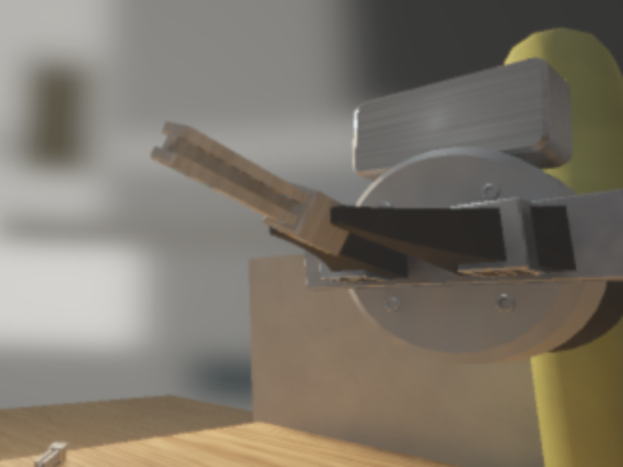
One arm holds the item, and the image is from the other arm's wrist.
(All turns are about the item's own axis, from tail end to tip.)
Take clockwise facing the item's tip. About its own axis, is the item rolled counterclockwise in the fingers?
no

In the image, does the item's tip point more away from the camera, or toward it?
toward

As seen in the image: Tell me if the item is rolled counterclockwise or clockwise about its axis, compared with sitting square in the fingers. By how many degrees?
clockwise, 26 deg

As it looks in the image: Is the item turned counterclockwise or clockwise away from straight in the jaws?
clockwise

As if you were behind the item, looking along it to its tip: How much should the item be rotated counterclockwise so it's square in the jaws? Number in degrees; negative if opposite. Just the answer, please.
-26
